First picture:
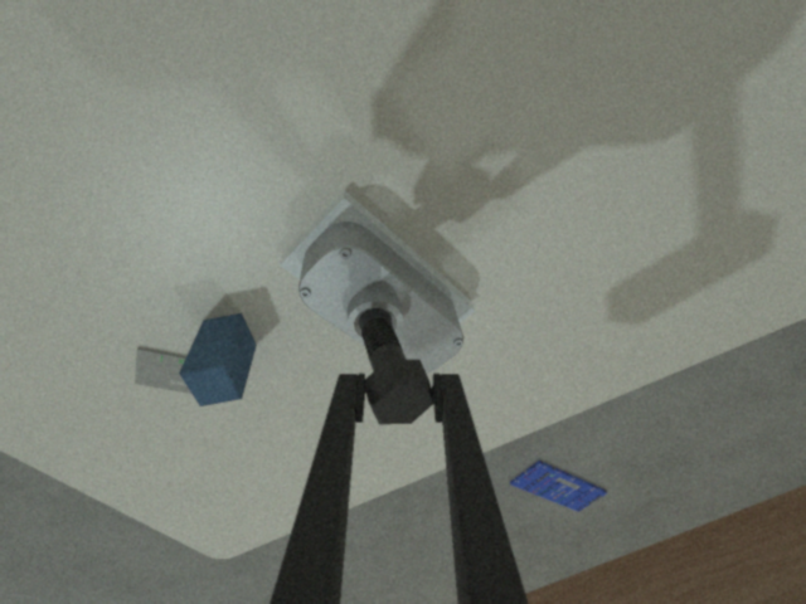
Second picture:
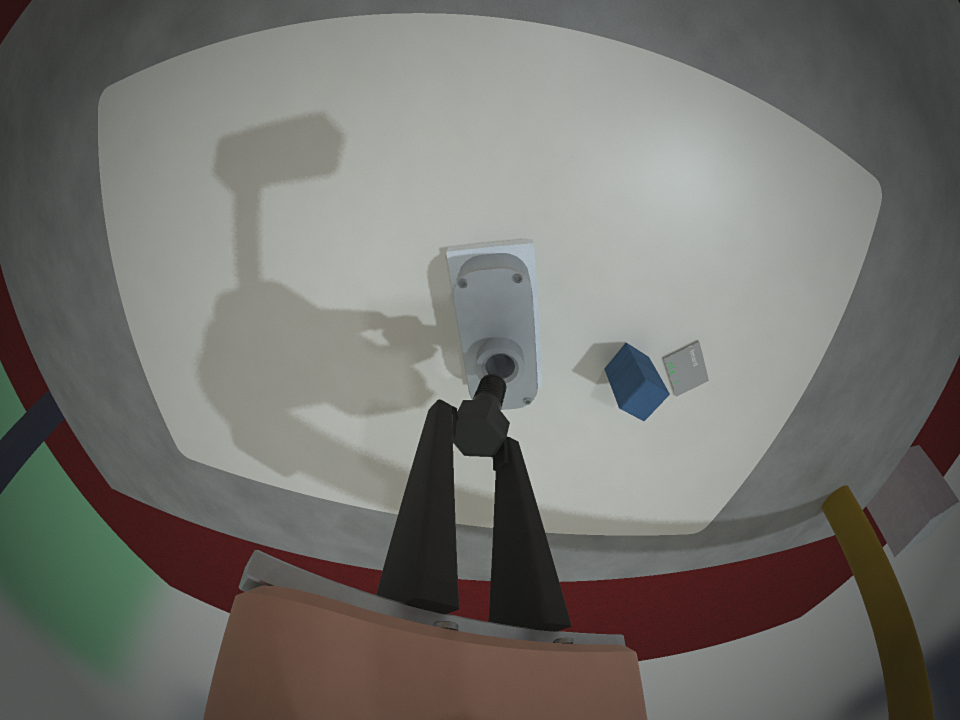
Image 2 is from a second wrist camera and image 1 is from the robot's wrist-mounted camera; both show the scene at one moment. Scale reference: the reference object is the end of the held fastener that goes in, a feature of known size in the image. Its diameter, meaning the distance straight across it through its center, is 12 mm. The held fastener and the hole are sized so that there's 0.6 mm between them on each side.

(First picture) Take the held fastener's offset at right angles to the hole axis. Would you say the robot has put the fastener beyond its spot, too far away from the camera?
No
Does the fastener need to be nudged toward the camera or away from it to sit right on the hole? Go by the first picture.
Away from it
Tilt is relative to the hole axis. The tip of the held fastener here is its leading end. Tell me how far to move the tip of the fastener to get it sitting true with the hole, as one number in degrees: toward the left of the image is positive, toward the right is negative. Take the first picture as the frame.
-10.1°
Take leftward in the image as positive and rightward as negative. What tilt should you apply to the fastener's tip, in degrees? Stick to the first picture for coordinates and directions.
-10.1°
